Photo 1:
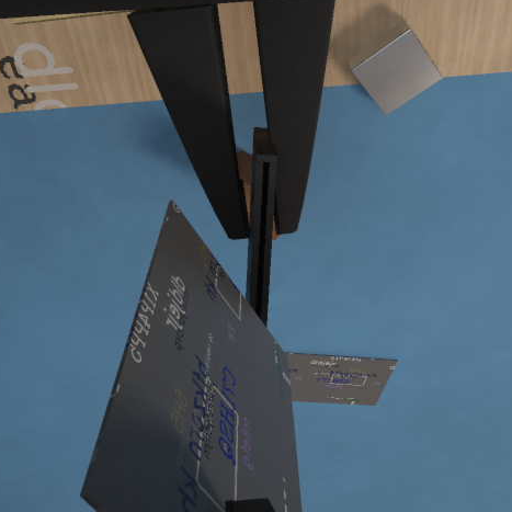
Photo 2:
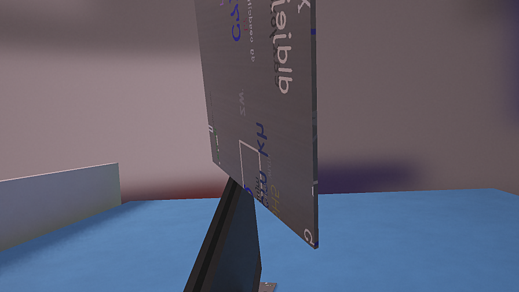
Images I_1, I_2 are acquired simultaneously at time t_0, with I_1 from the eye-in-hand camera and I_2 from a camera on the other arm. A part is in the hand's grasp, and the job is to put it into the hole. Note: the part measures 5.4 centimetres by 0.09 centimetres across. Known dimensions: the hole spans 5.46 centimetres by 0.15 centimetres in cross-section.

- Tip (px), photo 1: [232, 284]
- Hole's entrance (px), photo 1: [260, 265]
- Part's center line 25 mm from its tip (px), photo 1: [229, 342]
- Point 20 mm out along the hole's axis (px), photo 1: [263, 296]
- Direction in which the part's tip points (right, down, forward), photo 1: [-0.05, -0.43, 0.90]
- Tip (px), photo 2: [250, 192]
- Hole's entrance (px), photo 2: [222, 219]
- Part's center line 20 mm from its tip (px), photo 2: [243, 112]
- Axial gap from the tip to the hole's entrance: 5.5 mm
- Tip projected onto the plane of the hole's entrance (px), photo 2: [252, 211]
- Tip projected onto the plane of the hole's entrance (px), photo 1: [233, 275]
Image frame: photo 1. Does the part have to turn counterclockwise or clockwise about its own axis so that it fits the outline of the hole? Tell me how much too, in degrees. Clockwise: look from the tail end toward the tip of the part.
35° clockwise
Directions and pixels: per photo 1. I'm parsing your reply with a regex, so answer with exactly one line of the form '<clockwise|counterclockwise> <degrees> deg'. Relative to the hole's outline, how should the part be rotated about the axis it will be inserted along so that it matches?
clockwise 35 deg
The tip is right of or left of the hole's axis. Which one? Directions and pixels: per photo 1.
Left
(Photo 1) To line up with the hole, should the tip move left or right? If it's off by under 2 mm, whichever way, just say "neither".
Right
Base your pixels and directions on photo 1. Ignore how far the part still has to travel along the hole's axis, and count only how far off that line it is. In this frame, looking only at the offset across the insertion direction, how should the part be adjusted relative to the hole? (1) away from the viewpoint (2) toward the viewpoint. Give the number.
2
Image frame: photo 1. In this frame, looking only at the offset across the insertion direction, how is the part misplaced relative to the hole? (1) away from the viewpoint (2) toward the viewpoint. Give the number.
1
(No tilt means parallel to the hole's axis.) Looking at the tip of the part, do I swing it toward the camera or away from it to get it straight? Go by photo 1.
Away
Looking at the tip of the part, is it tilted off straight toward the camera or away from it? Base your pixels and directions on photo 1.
Toward
